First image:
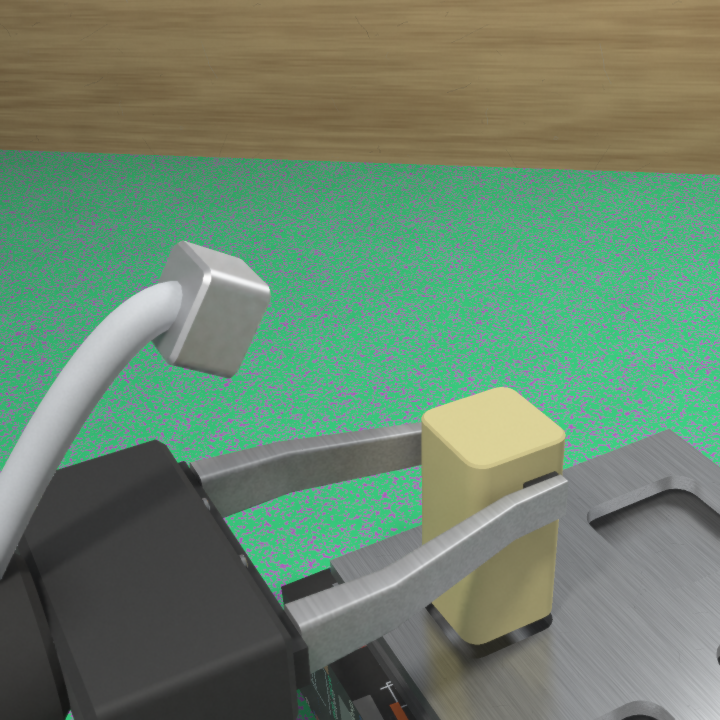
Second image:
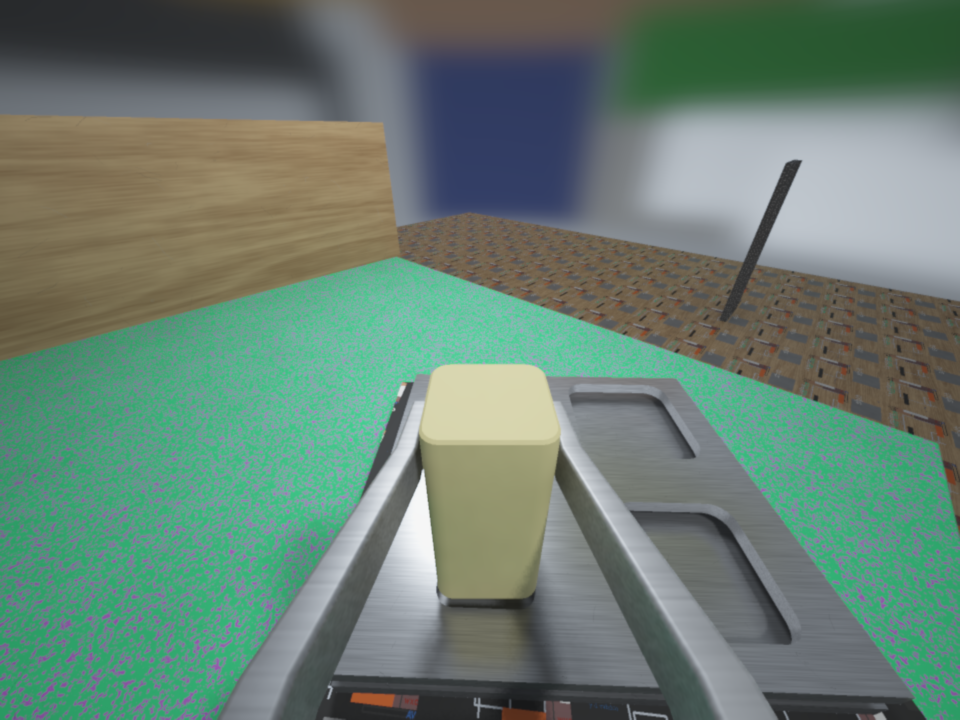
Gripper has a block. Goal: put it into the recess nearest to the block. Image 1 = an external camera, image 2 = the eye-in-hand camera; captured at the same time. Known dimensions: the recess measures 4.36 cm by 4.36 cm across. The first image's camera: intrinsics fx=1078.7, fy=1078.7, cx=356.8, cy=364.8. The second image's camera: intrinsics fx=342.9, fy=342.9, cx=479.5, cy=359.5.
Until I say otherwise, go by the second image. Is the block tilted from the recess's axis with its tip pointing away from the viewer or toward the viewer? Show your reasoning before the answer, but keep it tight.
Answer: If it were straight, the block would be seen about 28° from end-on
It's seen about 30° from end-on
Its top leans 30 - 28 = 2° away from the viewer, so its tip points toward the viewer
So: toward
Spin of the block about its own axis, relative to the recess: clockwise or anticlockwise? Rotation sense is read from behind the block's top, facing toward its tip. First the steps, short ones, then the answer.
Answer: Across its tip, its midline runs from [442, 548] to [529, 548]
Matched to the recess, that would run from [442, 547] to [529, 550]
So it's rolled about 2° anticlockwise
So: anticlockwise
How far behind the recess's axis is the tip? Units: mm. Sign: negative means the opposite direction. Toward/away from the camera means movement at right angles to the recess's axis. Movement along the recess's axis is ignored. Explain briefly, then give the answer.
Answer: The second image: tip at [486, 548], recess at [486, 555]
The first image: tip at [486, 598], recess at [486, 608]
Let g be the gap along the axis, d the offset away from the second image's camera, and s the offset to the right in the second image
s ≈ 0.0 mm
In the second image it looks 2.6 mm out along the axis: 0.45 g + 0.89 d = 2.6
In the first image it looks 4.1 mm out along the axis: 0.7 g + 0.37 d - 0.61 s = 4.1
Solving: g = 5.9 mm, d = -0.1 mm
So: -0.1
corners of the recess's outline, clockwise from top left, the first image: [415, 595], [502, 559], [560, 623], [468, 664]
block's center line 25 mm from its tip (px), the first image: [487, 553]
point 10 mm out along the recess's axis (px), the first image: [486, 591]
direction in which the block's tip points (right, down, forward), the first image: [0.04, 0.85, 0.52]
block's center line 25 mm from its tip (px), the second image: [486, 515]
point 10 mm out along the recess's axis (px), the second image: [486, 543]
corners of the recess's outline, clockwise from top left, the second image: [445, 511], [528, 514], [537, 610], [433, 606]
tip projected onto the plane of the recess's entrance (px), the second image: [486, 555]
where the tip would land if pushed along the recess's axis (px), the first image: [486, 609]
